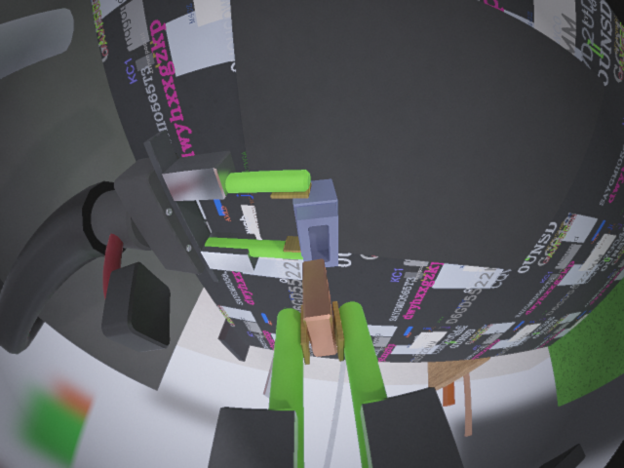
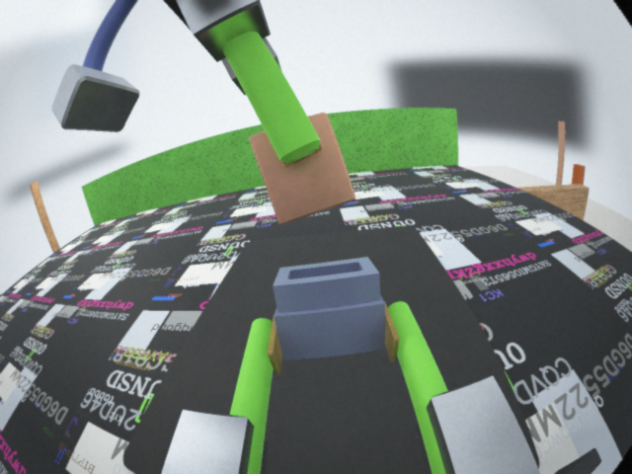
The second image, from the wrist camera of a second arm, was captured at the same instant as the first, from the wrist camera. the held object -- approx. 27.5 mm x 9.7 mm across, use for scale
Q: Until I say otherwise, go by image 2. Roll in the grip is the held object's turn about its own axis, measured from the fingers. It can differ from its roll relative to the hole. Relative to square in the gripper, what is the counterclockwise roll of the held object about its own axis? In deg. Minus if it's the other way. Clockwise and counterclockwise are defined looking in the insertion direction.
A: +4
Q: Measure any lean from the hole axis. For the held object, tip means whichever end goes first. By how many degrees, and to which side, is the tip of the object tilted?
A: 11° to the right
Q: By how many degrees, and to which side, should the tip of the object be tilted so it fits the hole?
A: 11° to the left
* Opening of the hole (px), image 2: [324, 270]
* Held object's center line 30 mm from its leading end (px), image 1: [321, 335]
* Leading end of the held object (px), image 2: [317, 212]
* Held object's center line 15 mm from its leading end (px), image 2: [303, 171]
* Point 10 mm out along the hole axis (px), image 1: [321, 259]
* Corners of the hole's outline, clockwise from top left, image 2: [289, 270], [358, 261], [363, 270], [287, 279]
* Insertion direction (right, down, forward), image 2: [0.14, 0.97, 0.20]
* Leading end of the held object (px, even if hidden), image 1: [317, 281]
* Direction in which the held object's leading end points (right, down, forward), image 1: [0.00, -0.53, 0.85]
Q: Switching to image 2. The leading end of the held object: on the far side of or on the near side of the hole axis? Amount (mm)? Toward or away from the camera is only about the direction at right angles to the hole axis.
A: Near side, 3.4 mm
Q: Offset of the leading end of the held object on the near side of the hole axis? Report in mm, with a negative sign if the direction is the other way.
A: +3.4
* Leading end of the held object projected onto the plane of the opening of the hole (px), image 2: [325, 273]
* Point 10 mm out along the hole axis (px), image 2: [321, 245]
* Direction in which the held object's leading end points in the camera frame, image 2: [0.32, 0.93, 0.19]
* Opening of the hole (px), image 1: [319, 245]
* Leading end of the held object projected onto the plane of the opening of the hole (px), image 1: [313, 246]
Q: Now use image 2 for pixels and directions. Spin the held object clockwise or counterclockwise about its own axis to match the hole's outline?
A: Clockwise
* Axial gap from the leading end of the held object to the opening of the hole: 23.0 mm
